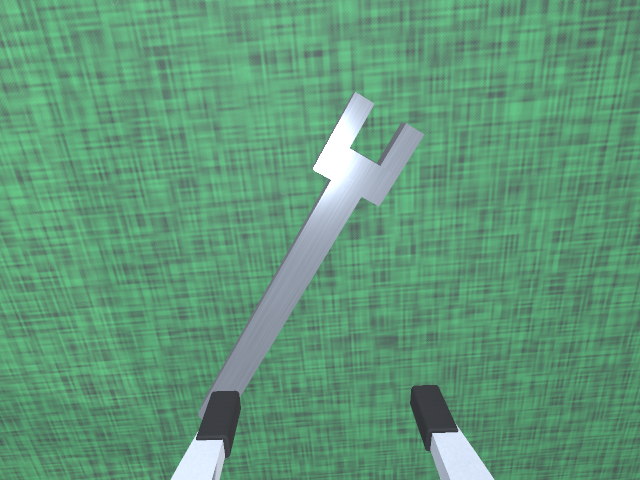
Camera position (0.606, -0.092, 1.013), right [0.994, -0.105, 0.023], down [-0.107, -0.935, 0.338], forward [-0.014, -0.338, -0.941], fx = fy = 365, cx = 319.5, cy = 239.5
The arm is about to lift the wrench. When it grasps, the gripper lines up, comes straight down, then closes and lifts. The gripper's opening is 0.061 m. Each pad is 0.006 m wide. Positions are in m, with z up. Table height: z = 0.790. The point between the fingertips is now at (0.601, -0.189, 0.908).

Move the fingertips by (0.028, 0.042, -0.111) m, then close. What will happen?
It swings in the fingers, since they grip too far from its center of mass.

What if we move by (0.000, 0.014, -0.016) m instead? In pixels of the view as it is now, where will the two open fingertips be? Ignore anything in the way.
(241, 340) and (399, 336)

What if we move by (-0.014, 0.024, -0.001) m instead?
(188, 347) and (367, 342)

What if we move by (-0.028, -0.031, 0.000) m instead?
(182, 470) and (339, 464)

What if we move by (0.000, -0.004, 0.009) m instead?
(237, 428) and (417, 422)

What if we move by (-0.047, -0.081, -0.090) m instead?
(217, 400) and (308, 398)

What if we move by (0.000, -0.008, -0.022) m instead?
(253, 375) and (397, 371)

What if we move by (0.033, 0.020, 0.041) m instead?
(335, 449) and (594, 441)
